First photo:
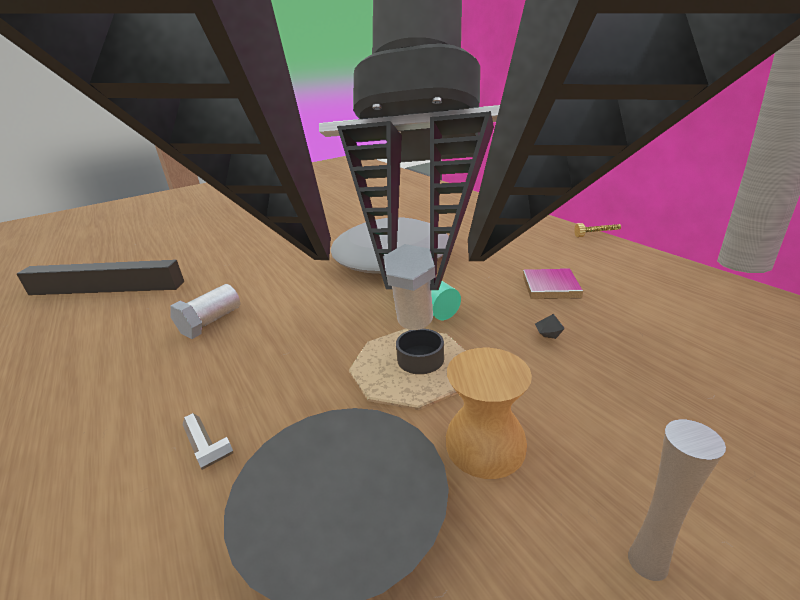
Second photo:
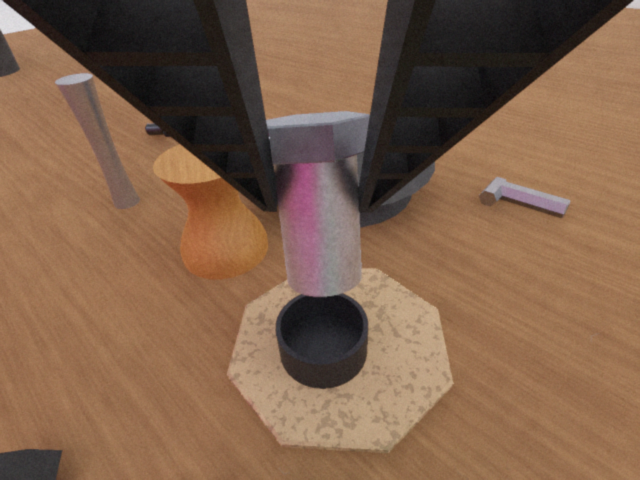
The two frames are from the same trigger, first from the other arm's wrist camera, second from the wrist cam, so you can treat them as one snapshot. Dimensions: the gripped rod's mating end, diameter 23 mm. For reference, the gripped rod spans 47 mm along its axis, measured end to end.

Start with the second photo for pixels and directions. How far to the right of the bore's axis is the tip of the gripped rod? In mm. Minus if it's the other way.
2
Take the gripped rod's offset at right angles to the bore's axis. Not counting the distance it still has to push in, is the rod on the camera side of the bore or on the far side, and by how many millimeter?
On the far side, 1 mm.
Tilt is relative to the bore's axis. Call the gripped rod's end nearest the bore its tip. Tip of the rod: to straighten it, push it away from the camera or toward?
Away
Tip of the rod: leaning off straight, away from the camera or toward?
Toward
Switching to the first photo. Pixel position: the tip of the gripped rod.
[415, 316]
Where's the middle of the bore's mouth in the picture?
[419, 341]
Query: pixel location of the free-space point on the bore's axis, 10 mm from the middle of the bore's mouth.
[419, 329]
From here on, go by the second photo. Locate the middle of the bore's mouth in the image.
[321, 323]
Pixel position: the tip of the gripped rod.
[324, 277]
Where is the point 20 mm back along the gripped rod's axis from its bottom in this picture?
[319, 216]
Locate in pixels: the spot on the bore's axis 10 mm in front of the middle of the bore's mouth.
[320, 304]
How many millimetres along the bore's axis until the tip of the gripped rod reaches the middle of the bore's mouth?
21 mm
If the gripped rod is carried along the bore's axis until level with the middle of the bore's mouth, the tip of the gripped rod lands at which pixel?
[326, 320]
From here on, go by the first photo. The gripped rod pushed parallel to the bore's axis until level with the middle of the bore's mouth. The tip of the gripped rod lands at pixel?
[416, 342]
